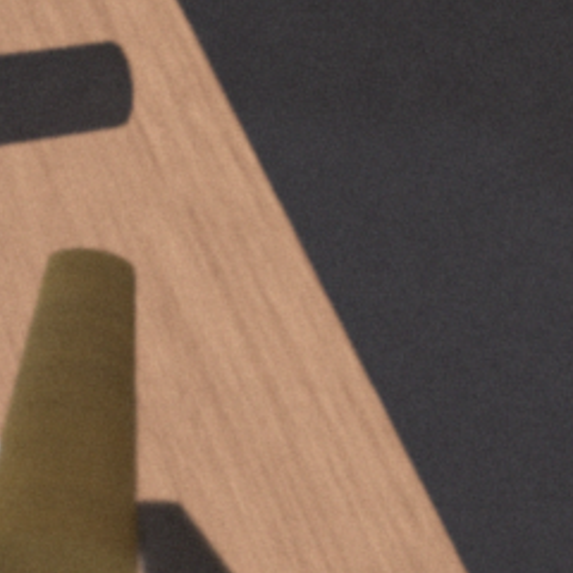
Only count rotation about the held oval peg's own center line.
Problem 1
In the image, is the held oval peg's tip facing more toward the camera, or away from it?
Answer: away
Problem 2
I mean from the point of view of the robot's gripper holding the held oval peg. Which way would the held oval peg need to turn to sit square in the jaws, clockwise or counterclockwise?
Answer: counterclockwise
